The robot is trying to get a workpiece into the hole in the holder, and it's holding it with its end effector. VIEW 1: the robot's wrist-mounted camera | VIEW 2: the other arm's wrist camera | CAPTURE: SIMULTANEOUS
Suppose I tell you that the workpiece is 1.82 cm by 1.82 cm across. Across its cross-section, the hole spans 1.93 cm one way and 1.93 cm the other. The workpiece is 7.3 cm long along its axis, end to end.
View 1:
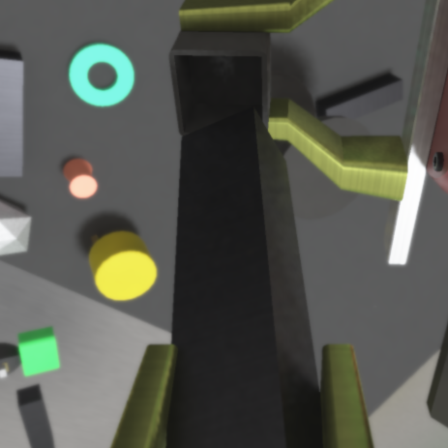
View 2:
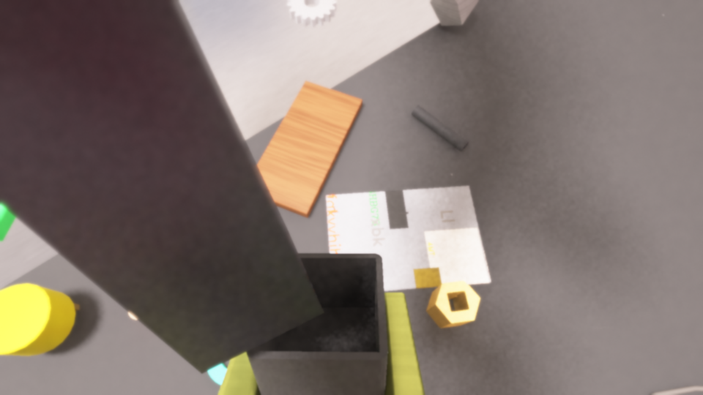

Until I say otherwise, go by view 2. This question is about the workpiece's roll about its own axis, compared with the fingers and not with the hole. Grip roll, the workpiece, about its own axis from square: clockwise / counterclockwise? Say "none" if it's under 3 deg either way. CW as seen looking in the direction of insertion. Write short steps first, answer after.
Across its leading end, its midline runs from (194, 319) to (304, 267)
Square in the fingers, that would run from (195, 299) to (307, 285)
So it's rolled about 22° counterclockwise
Answer: counterclockwise
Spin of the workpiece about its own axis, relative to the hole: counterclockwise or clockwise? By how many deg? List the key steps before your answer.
Across its leading end, its midline runs from (194, 319) to (304, 267)
Matched to the hole, that would run from (196, 298) to (306, 287)
So it's rolled about 24° counterclockwise
Answer: counterclockwise, 24 deg
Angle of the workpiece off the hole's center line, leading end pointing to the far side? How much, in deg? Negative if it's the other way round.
3
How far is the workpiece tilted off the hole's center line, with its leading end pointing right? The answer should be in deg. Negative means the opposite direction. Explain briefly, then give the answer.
Leading end at (250, 292)
30 mm back along its center line: (142, 138)
If it were straight, that would be at (199, 117)
The difference has a component of 58.5 px left
At about 10.12 px/mm, that's 58.5 / 10.12 = 5.8 mm
Its back end leans asin(5.8 / 30) = 11° that way, so its leading end points right
Answer: 11
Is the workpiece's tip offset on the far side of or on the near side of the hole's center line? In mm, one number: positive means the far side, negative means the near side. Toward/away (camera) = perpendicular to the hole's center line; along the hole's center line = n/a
-0.2
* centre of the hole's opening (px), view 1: (220, 96)
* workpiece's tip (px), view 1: (235, 149)
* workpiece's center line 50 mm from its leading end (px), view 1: (245, 340)
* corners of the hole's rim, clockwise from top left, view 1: (173, 55), (261, 56), (262, 133), (183, 132)
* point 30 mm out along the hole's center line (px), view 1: (203, 167)
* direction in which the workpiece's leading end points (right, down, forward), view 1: [-0.10, -0.76, 0.65]
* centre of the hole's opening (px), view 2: (321, 299)
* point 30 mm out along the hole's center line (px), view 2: (304, 149)
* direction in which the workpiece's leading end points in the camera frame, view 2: [0.20, 0.69, 0.69]
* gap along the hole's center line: 6.3 mm
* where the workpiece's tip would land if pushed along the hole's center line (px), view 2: (257, 316)
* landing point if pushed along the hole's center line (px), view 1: (237, 136)
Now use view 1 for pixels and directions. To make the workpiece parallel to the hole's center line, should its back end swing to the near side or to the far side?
near side
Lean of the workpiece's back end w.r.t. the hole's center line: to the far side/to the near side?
far side
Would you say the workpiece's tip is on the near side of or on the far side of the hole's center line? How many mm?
far side, 9.3 mm
